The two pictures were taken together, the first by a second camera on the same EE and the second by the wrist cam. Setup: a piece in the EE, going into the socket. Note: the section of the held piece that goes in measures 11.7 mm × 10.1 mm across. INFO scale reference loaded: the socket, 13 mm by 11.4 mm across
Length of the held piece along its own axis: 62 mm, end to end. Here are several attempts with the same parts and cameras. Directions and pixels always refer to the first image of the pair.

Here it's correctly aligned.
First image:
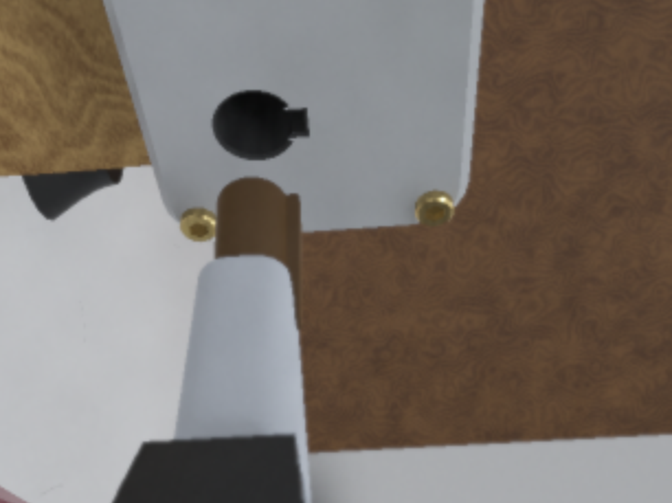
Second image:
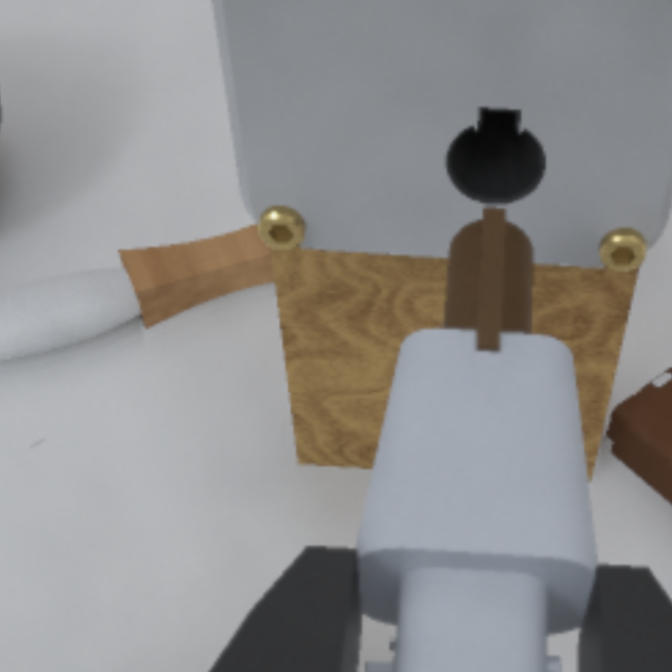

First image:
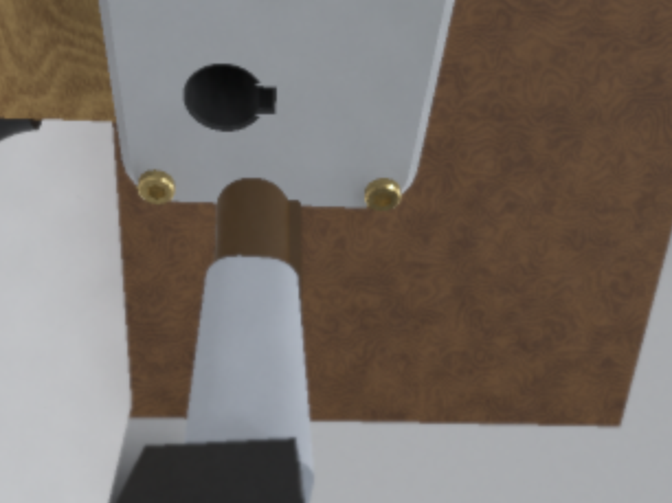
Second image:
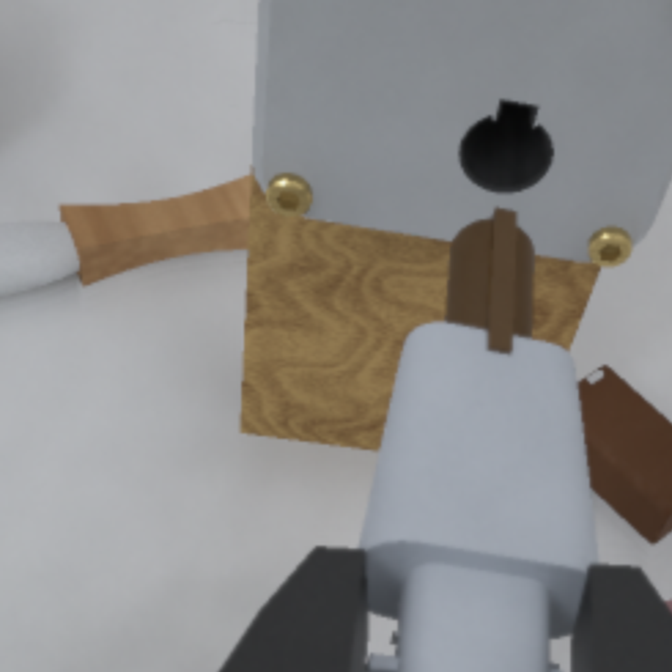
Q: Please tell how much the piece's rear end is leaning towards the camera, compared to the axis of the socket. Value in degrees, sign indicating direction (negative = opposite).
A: 2
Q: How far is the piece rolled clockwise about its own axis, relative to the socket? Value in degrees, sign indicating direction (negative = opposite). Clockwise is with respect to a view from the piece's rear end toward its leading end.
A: 2
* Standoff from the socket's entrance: 23.7 mm

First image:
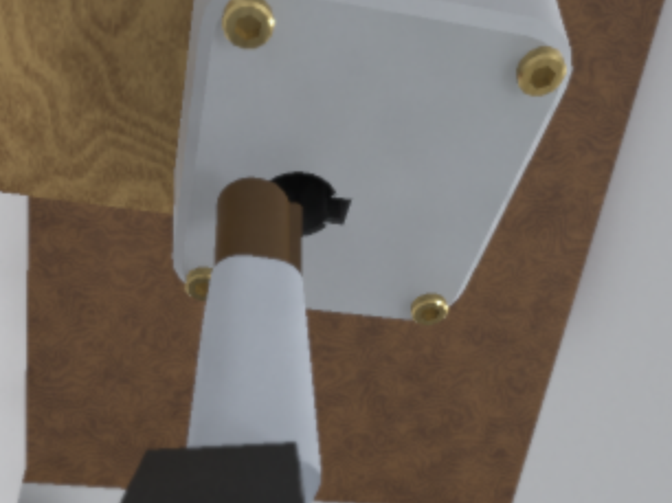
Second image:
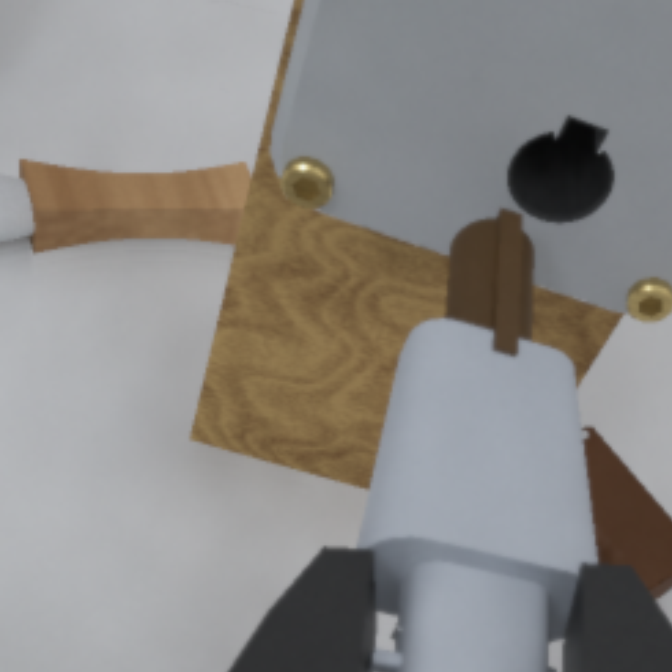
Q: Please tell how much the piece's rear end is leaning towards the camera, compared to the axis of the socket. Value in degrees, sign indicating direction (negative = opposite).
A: -2
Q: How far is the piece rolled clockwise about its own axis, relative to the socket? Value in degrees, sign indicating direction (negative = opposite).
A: 0
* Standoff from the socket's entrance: 6.7 mm
